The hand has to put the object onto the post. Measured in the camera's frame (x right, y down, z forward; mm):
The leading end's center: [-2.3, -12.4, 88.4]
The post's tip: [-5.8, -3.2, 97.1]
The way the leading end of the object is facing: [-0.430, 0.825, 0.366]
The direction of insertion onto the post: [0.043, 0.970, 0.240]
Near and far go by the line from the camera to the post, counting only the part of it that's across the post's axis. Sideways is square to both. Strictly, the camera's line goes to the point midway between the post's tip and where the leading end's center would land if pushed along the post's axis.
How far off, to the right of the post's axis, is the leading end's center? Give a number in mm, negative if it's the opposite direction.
3.6

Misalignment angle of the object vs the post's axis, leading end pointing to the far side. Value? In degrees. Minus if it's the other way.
12

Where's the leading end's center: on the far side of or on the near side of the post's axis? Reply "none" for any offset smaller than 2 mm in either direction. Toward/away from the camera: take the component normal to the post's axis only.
Near side

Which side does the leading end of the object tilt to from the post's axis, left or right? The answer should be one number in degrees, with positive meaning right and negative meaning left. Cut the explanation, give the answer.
-27
